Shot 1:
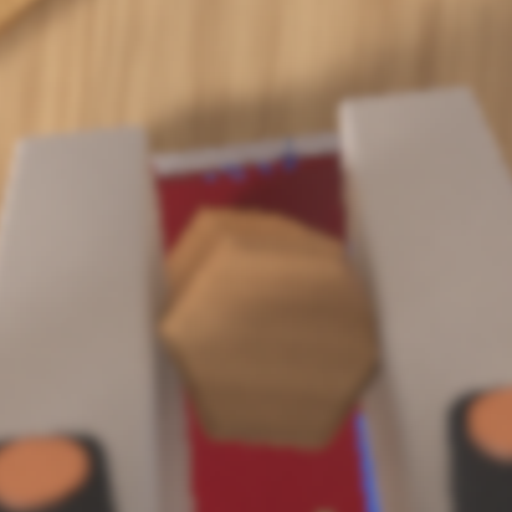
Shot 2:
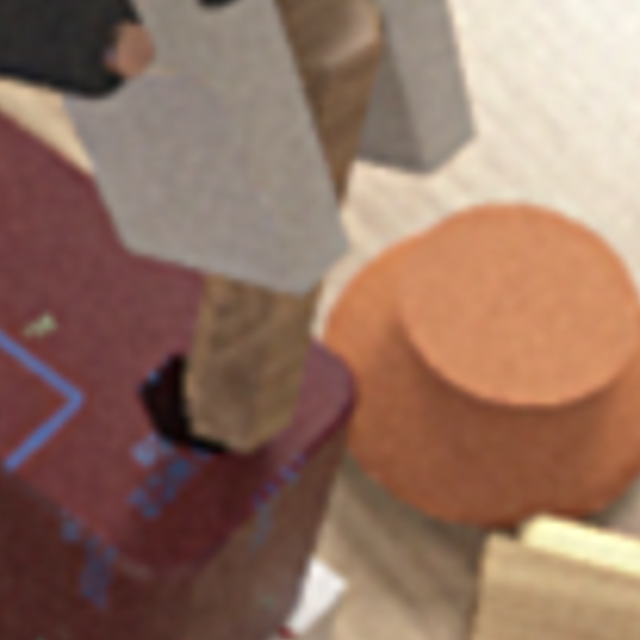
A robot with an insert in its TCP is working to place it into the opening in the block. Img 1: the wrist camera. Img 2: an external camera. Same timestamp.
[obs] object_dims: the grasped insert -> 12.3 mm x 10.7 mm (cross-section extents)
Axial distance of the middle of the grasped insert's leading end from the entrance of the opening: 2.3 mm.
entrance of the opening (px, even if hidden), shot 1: (251, 318)
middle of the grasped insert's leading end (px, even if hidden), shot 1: (233, 273)
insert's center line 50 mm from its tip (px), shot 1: (260, 317)
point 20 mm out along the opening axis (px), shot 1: (262, 337)
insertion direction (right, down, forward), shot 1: [0.01, -0.12, 0.99]
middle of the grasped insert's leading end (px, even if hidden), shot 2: (236, 407)
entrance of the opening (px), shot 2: (198, 402)
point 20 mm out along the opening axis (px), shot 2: (218, 301)
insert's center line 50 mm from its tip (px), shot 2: (296, 133)
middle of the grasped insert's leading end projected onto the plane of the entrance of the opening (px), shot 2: (234, 418)
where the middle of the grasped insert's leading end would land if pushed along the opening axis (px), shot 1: (232, 272)

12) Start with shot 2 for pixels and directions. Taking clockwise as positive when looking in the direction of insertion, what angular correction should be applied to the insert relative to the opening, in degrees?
-12.9°

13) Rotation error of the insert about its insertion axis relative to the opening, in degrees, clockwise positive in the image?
+12.9

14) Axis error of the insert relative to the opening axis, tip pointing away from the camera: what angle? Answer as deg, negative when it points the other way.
0.0

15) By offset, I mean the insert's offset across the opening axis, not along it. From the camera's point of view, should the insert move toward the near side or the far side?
Toward the far side.

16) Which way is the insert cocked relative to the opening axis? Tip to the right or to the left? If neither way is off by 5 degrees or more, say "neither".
neither

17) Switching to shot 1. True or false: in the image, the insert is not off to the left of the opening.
False

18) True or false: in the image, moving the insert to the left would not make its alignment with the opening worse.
False

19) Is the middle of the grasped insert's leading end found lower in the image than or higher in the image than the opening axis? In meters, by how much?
higher, 0.0040 m

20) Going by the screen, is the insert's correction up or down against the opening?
The correction is down on the screen.
